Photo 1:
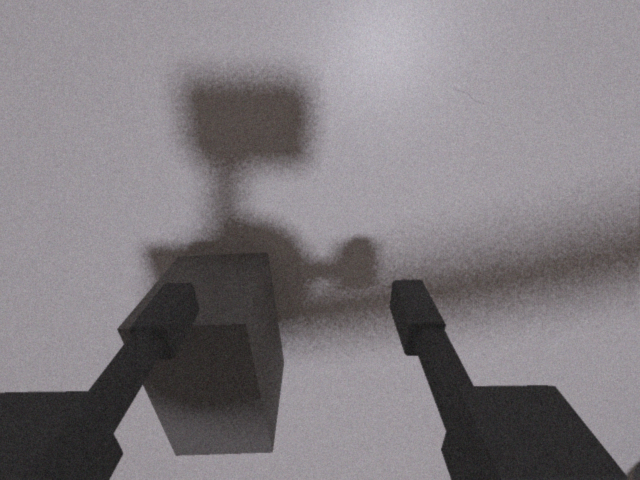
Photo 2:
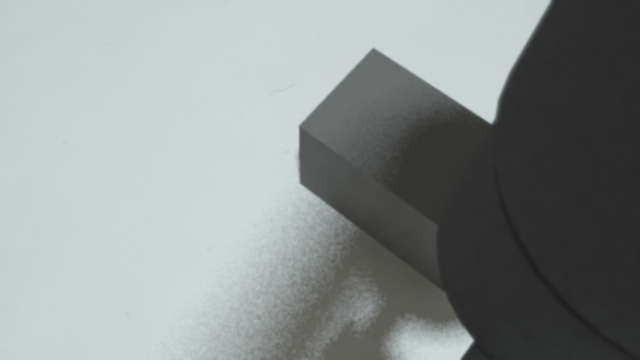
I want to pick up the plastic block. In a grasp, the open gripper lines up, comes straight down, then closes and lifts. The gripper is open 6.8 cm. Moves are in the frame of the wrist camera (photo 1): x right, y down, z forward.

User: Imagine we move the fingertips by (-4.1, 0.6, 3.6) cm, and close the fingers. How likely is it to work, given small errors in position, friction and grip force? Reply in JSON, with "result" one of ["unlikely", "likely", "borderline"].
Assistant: {"result": "likely"}

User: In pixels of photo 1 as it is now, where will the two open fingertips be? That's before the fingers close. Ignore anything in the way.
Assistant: (140, 295) and (284, 293)

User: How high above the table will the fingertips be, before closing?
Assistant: 2.1 cm
